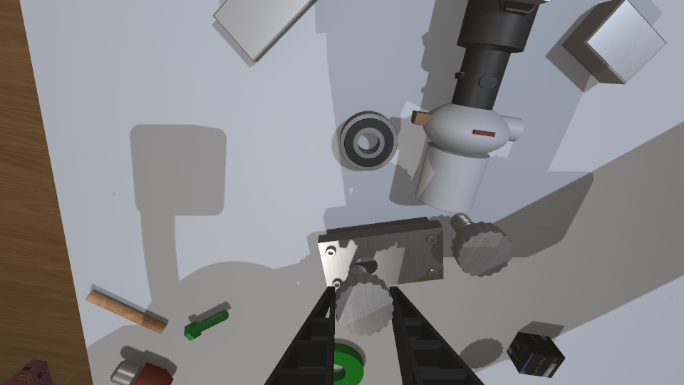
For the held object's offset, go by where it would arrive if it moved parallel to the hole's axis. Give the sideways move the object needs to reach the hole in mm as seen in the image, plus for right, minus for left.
+5 mm
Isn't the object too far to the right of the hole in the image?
No
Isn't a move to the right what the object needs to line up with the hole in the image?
Yes
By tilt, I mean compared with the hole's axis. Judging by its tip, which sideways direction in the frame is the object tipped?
Left
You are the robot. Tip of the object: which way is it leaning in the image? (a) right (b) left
b
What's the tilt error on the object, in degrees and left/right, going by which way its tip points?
4° left
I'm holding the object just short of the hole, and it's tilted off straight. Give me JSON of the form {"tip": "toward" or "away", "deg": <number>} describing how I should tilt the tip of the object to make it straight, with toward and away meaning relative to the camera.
{"tip": "toward", "deg": 12}
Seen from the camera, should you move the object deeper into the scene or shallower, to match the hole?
Shallower
